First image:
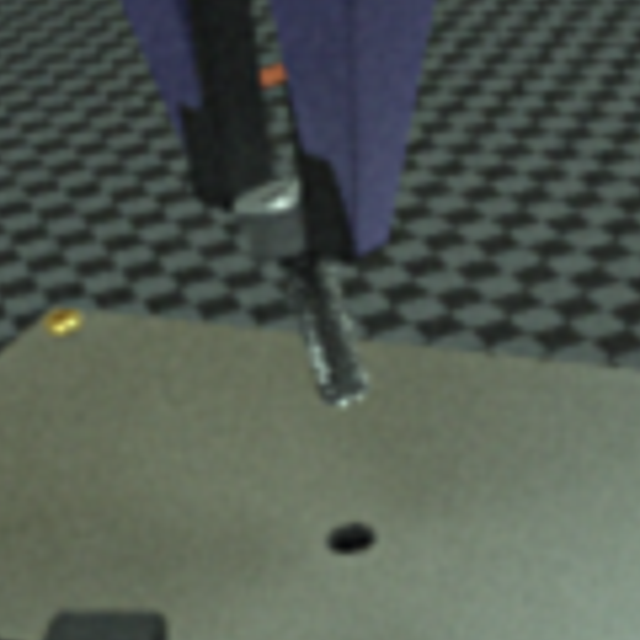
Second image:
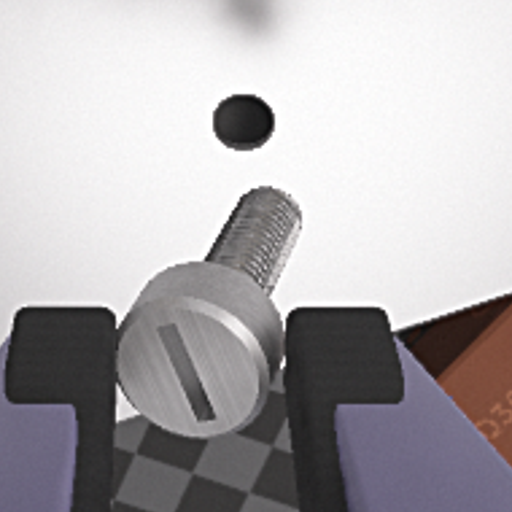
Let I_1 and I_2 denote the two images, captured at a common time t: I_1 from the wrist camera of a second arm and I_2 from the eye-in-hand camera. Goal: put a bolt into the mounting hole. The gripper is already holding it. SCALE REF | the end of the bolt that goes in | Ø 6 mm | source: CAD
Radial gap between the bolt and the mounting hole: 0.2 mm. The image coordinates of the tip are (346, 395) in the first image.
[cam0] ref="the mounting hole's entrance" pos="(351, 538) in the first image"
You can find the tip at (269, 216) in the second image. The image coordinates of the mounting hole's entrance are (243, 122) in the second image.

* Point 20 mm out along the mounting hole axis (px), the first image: (329, 398)
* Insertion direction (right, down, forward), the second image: [0.05, -0.41, 0.91]
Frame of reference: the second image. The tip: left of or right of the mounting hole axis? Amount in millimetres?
Right, 2.3 mm
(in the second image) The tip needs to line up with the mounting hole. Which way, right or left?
Left
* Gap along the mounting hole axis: 20.9 mm
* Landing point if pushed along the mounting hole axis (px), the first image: (368, 542)
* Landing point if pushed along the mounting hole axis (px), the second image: (267, 116)
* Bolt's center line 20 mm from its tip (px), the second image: (205, 337)
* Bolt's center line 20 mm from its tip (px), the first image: (294, 231)
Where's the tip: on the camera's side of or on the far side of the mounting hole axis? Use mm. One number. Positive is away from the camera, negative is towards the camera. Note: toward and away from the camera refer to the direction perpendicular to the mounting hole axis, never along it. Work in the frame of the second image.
-0.6
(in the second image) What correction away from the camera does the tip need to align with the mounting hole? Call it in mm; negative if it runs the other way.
0.6
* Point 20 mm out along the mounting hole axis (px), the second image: (242, 217)
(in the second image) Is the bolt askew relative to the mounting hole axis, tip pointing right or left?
Right
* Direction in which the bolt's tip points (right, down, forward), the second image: [0.29, -0.39, 0.88]
